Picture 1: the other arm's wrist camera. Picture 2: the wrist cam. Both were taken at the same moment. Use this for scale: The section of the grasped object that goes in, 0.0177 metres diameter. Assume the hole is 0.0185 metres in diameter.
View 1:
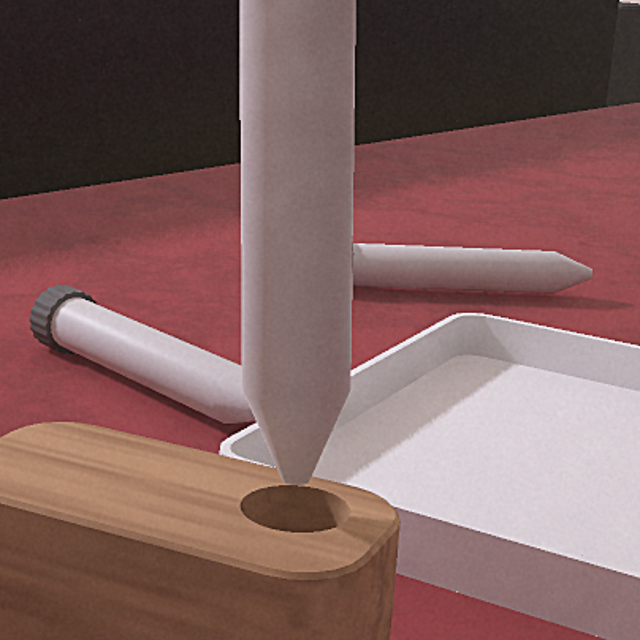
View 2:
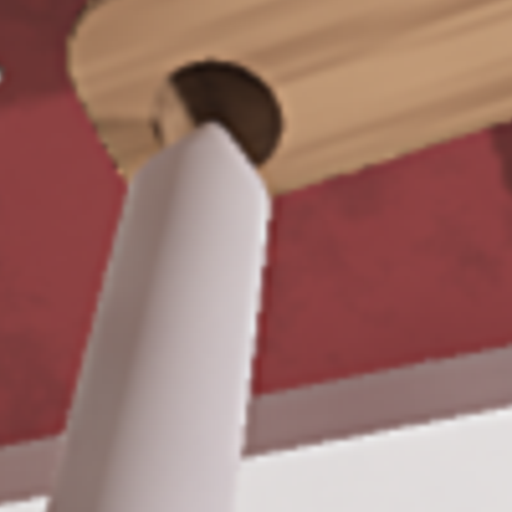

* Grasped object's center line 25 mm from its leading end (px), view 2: (189, 249)
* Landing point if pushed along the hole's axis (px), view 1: (294, 508)
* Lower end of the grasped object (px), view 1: (296, 480)
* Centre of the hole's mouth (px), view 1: (295, 508)
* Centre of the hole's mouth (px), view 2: (216, 119)
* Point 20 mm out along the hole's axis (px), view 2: (187, 201)
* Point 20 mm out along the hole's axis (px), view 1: (302, 395)
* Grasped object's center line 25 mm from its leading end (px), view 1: (296, 334)
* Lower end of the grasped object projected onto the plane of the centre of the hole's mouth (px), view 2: (217, 118)
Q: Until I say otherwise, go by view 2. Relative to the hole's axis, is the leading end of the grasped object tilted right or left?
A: Left
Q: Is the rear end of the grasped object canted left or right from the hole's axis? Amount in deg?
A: 4.9 degrees right
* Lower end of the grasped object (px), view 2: (210, 137)
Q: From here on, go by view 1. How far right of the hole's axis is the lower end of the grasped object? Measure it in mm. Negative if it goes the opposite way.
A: -0.2
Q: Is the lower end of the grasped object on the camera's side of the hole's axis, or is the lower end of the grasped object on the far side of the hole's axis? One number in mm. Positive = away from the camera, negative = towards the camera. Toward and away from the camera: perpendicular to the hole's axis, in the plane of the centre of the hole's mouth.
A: -0.1
